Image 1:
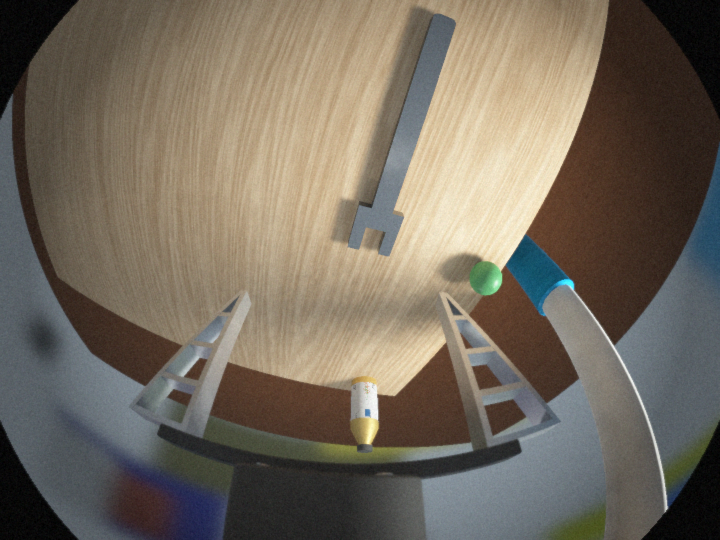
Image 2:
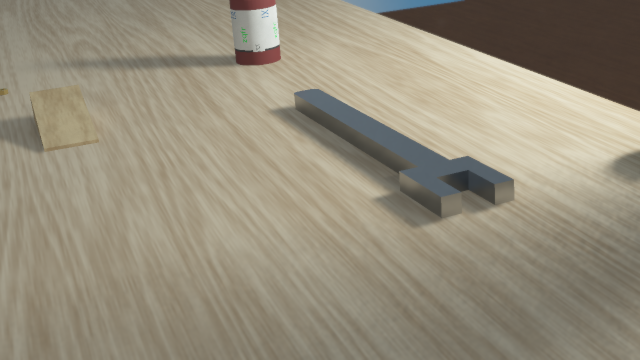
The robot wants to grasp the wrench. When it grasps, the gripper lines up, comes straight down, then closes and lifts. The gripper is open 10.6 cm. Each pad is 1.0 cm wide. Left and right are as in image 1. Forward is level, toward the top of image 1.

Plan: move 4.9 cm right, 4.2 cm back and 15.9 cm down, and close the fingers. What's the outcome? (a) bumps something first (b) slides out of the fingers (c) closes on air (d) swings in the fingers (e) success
c
